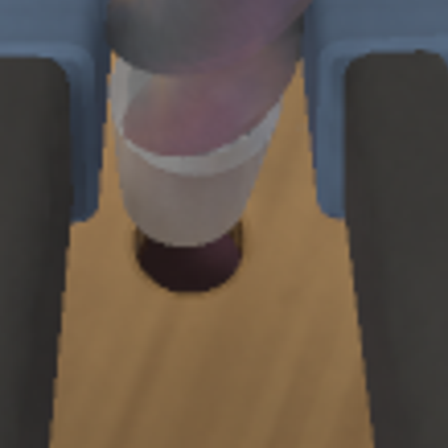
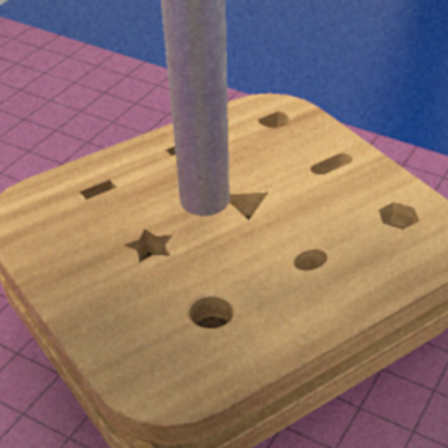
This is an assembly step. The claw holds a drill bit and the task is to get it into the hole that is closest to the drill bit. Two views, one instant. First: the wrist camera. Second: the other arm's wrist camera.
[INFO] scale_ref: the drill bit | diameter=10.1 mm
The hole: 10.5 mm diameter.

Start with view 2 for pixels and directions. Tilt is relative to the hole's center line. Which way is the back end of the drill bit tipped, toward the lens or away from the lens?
Toward the lens
